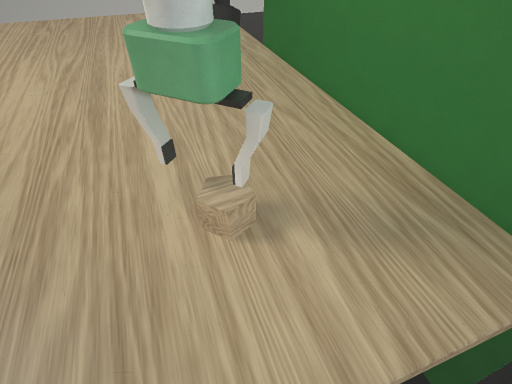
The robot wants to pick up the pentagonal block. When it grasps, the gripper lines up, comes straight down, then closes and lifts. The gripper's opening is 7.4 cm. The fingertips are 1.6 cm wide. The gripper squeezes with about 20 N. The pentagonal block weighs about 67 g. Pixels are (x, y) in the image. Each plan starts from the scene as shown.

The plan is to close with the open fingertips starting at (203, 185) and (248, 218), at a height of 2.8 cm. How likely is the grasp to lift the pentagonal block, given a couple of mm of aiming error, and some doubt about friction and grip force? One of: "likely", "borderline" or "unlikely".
likely

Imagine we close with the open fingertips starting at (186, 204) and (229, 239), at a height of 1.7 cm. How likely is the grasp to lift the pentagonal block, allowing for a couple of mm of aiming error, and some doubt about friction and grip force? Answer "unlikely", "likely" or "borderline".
borderline

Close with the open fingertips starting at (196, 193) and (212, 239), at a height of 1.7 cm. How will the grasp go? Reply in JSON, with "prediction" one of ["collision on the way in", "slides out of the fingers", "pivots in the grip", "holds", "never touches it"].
{"prediction": "slides out of the fingers"}

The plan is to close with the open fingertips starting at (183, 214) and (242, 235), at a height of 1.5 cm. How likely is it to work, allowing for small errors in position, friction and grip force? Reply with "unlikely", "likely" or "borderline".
likely

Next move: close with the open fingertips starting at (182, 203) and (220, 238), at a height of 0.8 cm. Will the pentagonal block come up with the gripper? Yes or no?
No

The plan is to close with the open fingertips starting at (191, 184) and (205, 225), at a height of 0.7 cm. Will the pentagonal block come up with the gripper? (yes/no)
no

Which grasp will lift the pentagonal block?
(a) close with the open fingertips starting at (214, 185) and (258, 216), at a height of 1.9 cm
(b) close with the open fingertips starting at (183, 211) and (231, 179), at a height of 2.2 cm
(a)

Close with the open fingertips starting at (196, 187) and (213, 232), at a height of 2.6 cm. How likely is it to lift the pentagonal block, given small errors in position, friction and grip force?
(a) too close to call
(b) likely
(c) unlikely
c

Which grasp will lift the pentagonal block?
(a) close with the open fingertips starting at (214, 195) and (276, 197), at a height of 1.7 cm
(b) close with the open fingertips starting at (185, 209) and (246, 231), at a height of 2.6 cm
(b)
